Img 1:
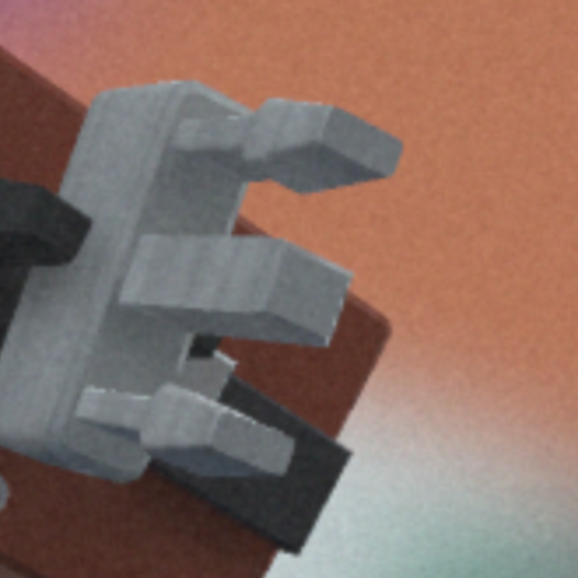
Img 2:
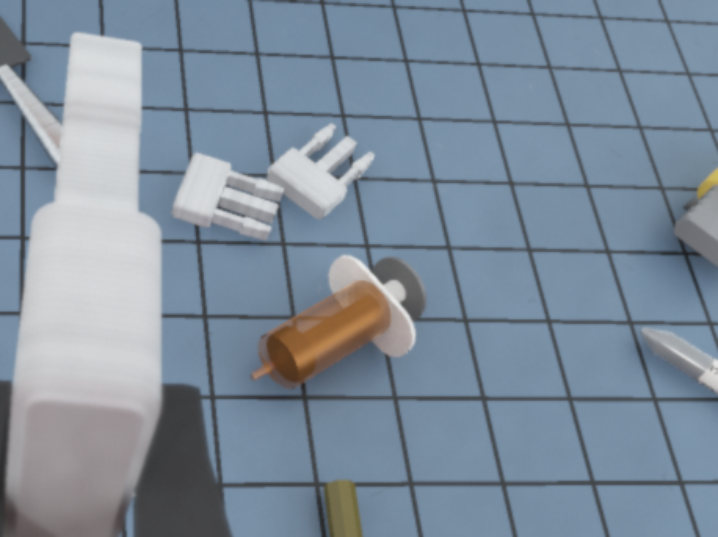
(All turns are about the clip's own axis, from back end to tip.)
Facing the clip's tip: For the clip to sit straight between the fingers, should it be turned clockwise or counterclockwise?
Clockwise
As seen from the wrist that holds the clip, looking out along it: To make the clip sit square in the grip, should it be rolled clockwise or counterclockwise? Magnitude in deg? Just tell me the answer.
9° counterclockwise
